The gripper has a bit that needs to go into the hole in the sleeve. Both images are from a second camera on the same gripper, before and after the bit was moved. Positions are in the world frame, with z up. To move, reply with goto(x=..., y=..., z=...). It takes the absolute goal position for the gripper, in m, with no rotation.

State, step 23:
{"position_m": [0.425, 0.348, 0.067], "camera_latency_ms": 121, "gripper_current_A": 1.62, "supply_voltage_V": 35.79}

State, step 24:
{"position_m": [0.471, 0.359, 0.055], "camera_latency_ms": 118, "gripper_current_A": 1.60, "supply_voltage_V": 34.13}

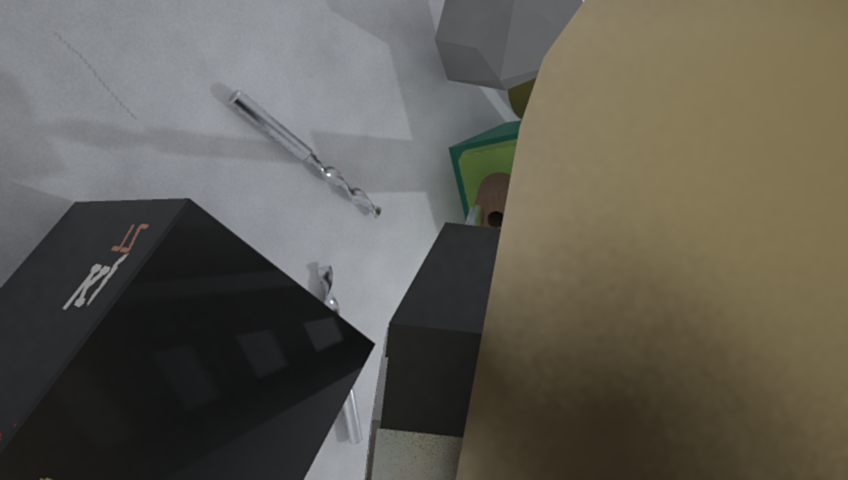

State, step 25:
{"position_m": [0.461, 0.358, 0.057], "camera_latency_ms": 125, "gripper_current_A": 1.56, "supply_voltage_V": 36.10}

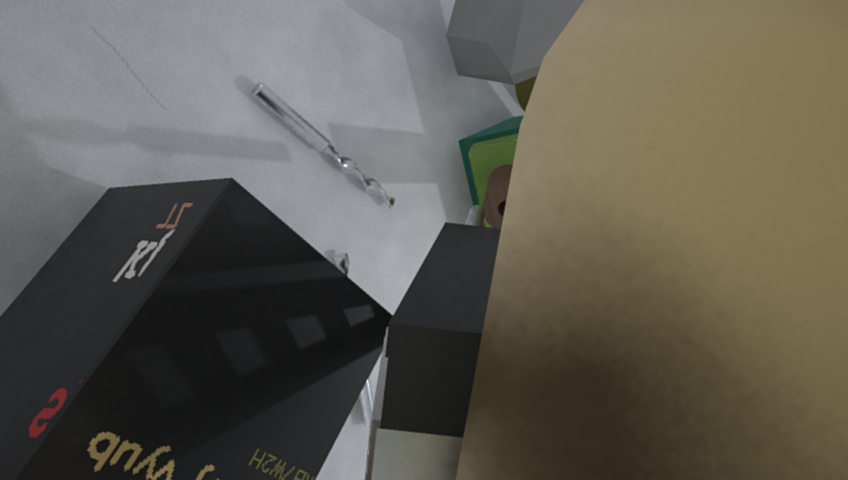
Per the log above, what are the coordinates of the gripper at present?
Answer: [0.461, 0.358, 0.057]
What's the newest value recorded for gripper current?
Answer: 1.56 A
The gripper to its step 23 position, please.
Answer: goto(x=0.425, y=0.348, z=0.067)
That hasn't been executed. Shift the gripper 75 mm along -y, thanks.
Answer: goto(x=0.461, y=0.283, z=0.057)
